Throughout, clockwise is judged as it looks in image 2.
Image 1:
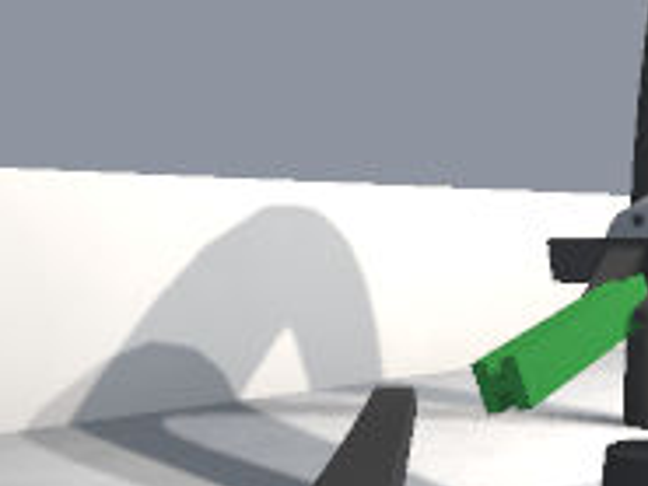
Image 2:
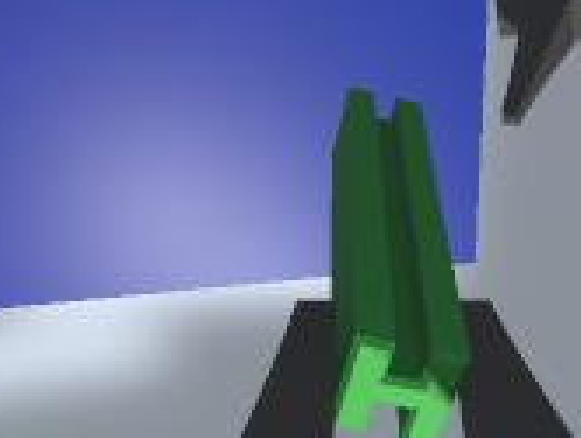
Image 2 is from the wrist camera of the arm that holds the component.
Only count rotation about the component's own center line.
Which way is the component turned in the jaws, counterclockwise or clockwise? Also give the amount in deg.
Clockwise, 14 deg
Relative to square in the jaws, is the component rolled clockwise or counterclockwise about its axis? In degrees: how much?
Clockwise, 14 deg
